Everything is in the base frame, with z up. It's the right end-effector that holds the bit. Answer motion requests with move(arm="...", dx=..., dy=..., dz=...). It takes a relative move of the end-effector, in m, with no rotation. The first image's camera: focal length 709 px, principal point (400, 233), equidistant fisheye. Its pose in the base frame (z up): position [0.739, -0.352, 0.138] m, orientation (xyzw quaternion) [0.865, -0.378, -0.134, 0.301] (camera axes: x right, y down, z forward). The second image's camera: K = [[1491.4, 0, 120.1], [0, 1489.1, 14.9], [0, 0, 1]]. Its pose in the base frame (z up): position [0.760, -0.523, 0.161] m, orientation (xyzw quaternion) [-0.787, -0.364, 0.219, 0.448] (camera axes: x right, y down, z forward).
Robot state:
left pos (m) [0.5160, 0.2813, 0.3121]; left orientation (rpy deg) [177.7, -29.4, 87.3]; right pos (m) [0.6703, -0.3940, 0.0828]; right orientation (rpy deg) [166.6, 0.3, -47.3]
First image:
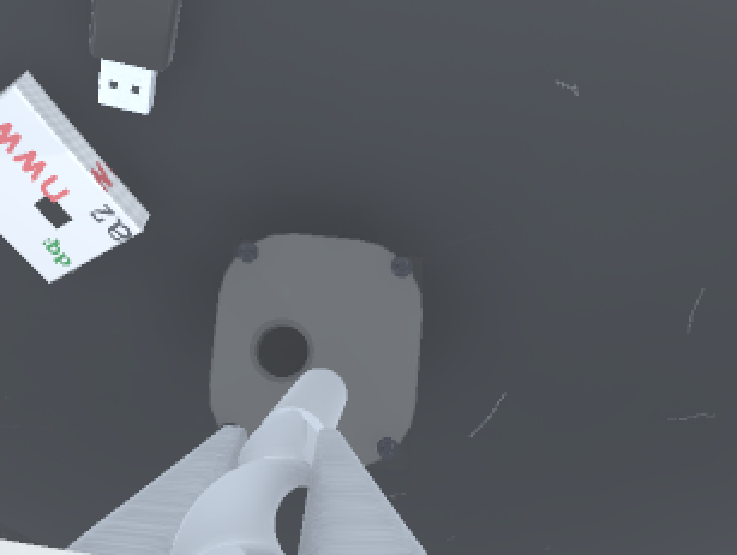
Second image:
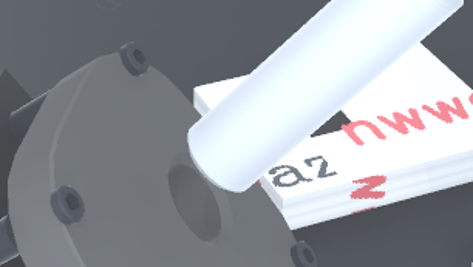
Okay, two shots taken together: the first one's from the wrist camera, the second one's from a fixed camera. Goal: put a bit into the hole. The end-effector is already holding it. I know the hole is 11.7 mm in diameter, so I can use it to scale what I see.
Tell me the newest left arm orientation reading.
[177.7, -29.4, 87.3]
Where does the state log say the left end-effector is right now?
[0.5160, 0.2813, 0.3121]
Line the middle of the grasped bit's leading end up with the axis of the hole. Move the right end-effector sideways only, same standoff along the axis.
move(arm="right", dx=-0.0014, dy=0.0109, dz=-0.0065)
